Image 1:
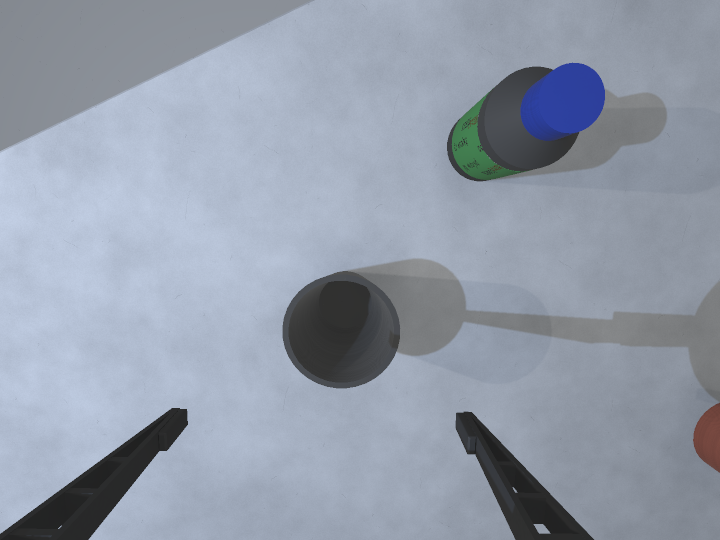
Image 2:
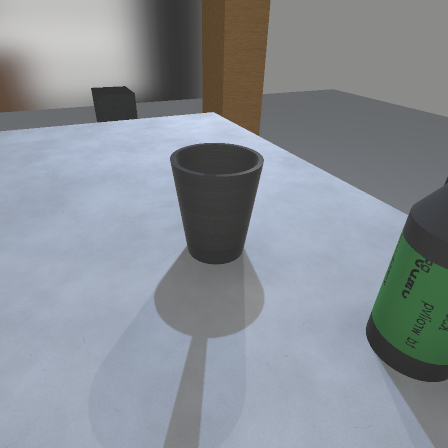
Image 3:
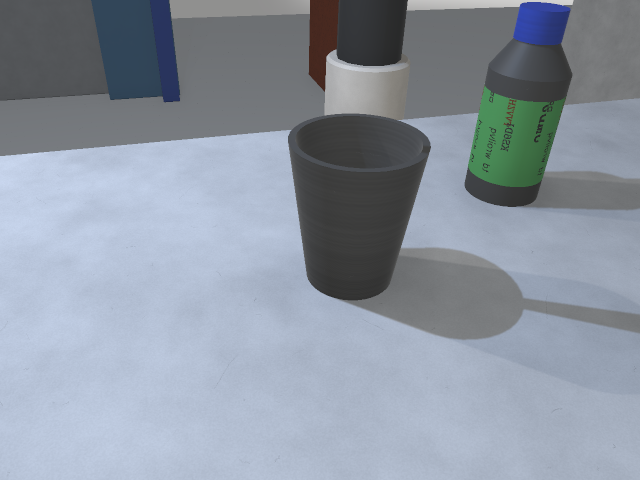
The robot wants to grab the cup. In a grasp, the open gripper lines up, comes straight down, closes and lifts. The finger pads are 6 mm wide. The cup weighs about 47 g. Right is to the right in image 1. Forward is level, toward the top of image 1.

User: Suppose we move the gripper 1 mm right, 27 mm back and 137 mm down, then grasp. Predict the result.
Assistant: It slips out as the fingers close.

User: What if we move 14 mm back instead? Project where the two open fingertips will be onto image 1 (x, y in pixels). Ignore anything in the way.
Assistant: (190, 456) and (453, 459)

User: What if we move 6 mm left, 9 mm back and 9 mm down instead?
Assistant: (184, 426) and (432, 429)

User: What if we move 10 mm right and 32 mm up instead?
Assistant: (172, 484) and (528, 488)

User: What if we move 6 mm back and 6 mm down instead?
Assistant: (196, 425) and (450, 428)

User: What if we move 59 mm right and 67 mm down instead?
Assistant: (368, 345) and (543, 348)

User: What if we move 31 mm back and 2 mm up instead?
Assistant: (192, 507) and (453, 509)

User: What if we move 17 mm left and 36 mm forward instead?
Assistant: (124, 304) and (404, 308)
